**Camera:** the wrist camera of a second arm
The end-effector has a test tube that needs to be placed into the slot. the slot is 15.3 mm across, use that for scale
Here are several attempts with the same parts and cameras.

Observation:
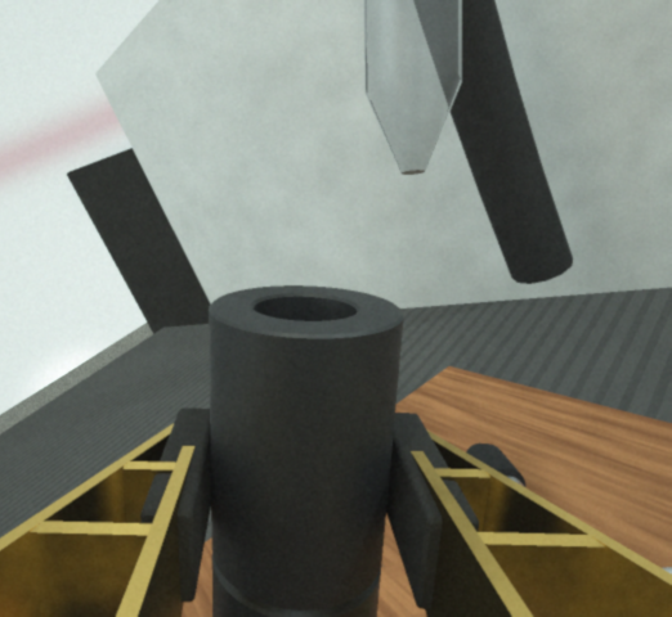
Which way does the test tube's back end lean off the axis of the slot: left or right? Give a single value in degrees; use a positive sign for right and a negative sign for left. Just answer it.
-4.5
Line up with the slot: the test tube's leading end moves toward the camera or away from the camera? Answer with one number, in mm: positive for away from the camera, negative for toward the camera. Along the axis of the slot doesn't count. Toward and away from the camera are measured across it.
-4.7
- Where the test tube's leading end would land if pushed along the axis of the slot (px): [401, 303]

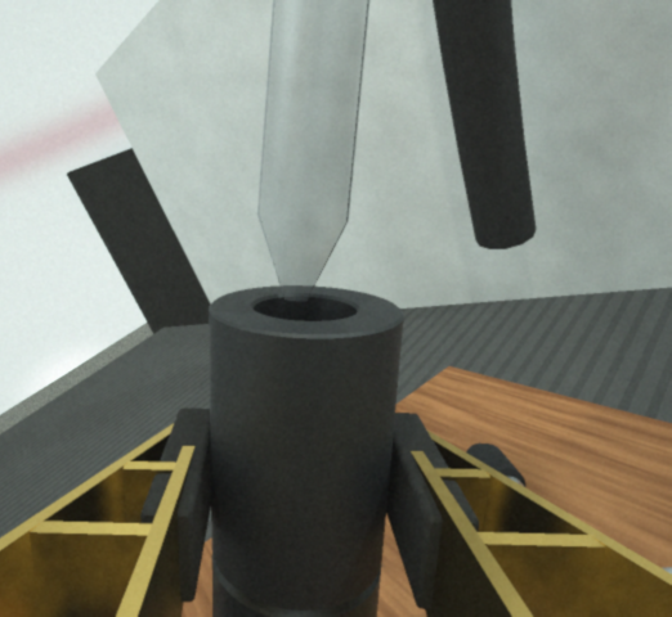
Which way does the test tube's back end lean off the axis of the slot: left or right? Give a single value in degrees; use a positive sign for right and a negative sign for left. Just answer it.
2.9
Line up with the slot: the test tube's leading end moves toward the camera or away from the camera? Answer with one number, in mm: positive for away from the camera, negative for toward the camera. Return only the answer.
1.4
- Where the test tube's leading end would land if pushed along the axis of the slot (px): [295, 307]

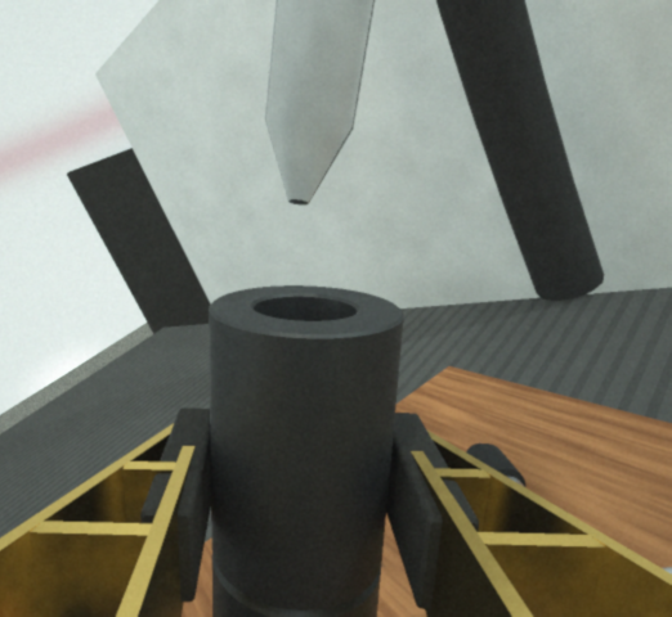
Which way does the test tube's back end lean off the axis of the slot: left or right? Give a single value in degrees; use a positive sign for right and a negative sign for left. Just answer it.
5.7
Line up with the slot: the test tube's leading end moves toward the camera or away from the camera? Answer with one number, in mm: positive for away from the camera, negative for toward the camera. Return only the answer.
-7.7
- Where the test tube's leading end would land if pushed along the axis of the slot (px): [295, 293]

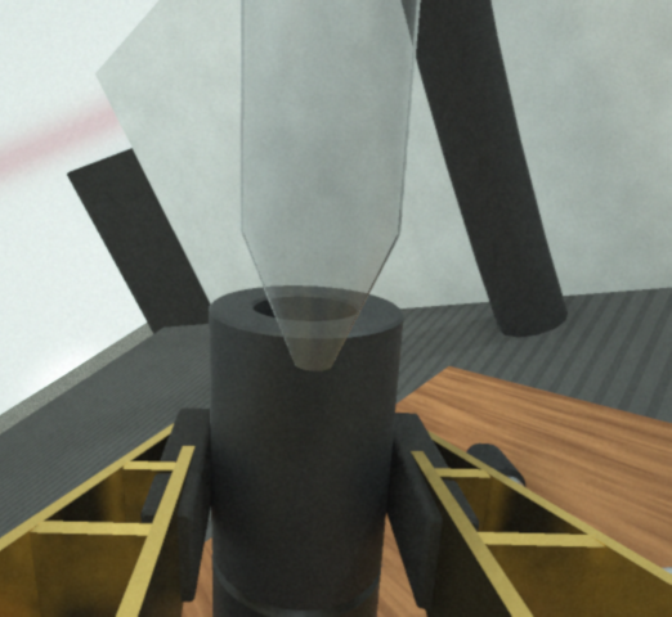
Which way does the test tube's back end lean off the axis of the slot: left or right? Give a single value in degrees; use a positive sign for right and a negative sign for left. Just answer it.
0.0
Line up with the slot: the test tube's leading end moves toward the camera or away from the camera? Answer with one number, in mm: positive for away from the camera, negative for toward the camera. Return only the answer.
31.6
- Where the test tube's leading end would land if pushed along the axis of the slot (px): [311, 394]

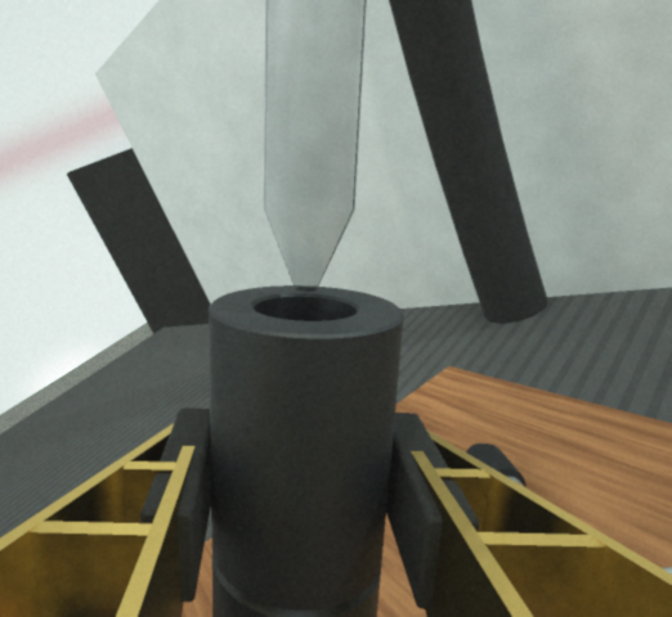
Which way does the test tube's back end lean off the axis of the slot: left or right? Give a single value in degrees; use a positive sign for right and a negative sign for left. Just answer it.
-0.2
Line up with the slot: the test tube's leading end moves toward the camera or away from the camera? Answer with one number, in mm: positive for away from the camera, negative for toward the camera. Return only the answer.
-0.7
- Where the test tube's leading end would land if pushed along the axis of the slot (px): [305, 304]

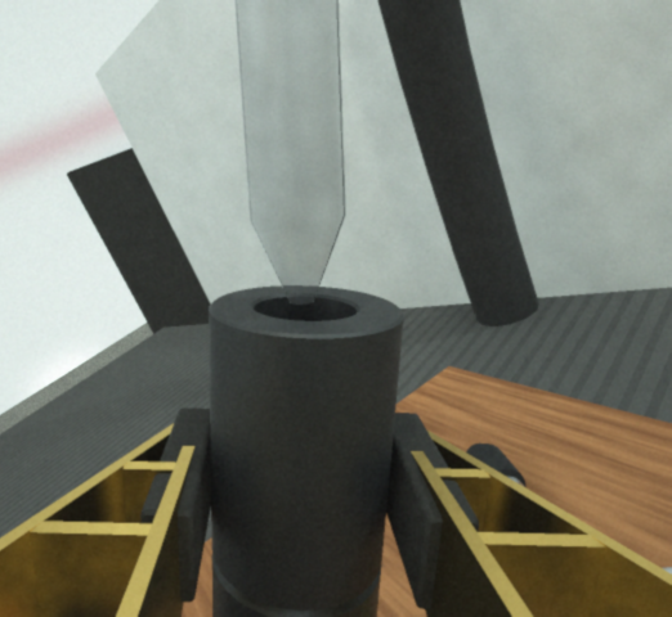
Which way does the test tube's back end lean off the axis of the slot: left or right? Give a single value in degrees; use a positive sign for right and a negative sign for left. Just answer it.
-4.9
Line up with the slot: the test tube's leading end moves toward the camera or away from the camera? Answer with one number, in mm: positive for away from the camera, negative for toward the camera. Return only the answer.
3.9
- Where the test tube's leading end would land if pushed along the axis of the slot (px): [301, 312]
